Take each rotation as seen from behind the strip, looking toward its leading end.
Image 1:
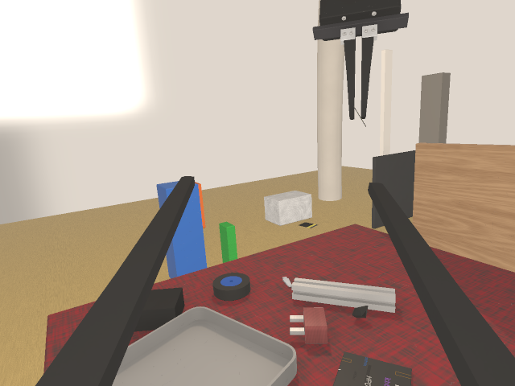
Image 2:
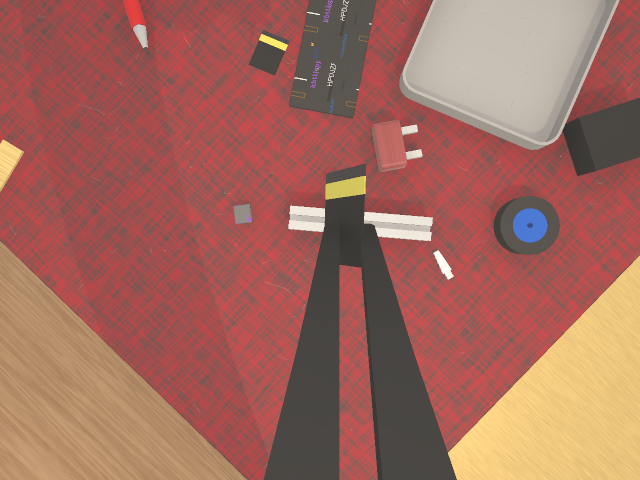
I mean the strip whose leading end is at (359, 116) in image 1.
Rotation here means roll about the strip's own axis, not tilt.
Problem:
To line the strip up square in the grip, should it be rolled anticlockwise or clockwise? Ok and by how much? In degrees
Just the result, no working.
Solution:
anticlockwise, 30°
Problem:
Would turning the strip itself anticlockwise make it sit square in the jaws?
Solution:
yes
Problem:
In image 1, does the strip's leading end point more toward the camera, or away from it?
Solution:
toward
